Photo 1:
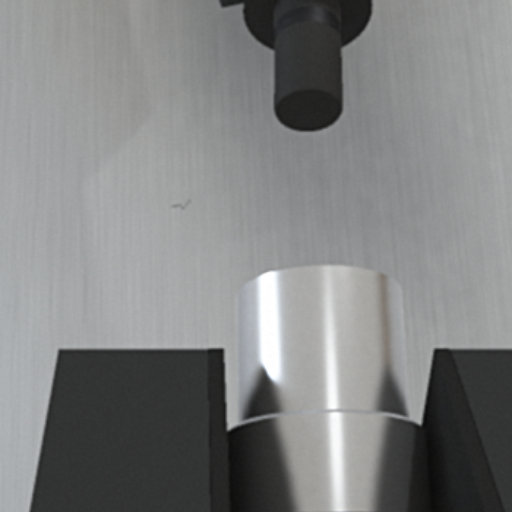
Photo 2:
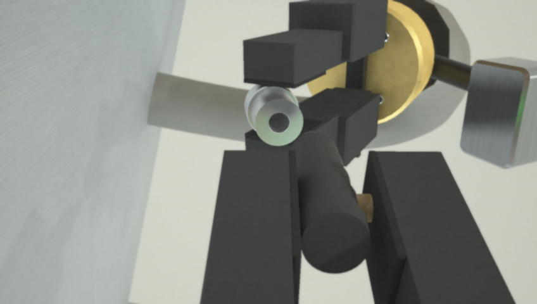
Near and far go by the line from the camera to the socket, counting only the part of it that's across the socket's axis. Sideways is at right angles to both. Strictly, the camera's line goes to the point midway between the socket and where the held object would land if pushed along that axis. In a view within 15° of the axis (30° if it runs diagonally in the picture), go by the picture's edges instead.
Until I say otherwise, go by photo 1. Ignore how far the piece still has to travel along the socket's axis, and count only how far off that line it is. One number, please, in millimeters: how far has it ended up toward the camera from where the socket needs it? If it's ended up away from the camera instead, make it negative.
+7.2 mm
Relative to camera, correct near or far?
Far
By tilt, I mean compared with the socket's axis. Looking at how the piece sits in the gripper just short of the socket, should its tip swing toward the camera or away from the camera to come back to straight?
Its tip should swing 9° away from the camera.
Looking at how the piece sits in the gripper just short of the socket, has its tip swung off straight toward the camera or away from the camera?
Its tip has swung 9° toward the camera.
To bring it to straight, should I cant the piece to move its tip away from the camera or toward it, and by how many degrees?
Tip away from the camera, 9°
